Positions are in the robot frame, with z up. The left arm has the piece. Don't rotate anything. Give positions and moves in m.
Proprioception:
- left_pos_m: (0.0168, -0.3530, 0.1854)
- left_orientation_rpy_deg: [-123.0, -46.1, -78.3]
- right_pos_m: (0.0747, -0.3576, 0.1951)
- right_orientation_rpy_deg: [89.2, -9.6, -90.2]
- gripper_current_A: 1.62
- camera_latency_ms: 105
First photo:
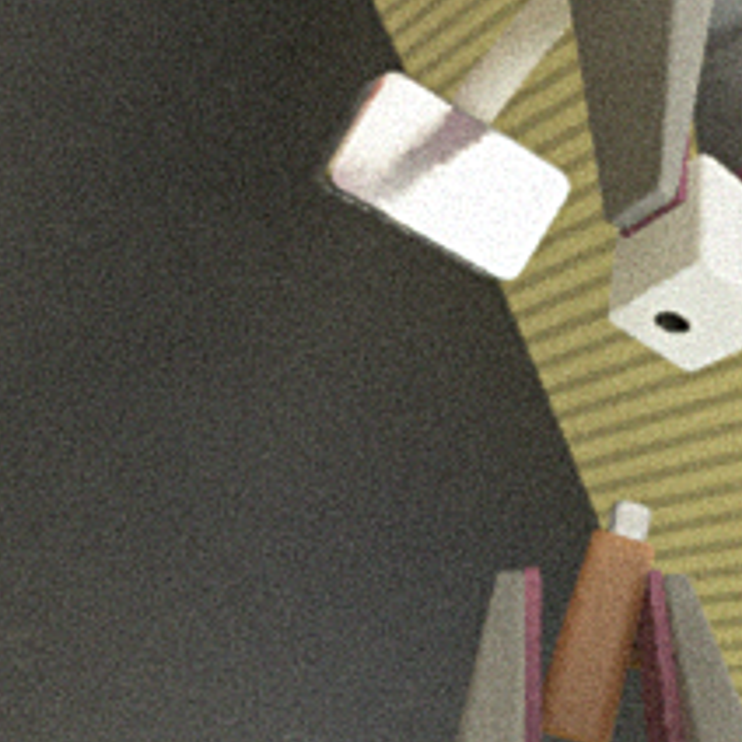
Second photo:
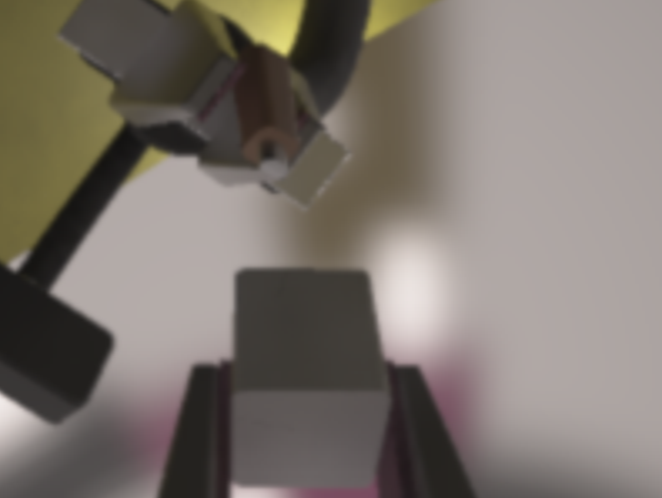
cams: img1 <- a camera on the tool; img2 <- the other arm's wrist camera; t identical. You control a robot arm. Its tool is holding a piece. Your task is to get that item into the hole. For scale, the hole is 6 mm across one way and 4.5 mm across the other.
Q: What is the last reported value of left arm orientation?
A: [-123.0, -46.1, -78.3]
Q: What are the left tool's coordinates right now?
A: (0.0168, -0.3530, 0.1854)
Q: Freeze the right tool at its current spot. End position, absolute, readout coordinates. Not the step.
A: (0.0747, -0.3576, 0.1951)
